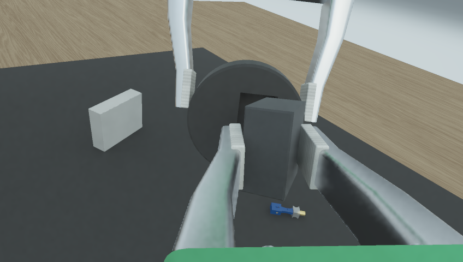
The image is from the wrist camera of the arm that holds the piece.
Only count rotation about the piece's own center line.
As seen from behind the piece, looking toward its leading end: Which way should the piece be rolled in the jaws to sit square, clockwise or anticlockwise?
Anticlockwise
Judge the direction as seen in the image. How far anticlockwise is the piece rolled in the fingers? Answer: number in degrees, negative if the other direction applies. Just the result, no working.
-2
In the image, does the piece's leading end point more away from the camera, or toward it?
Away
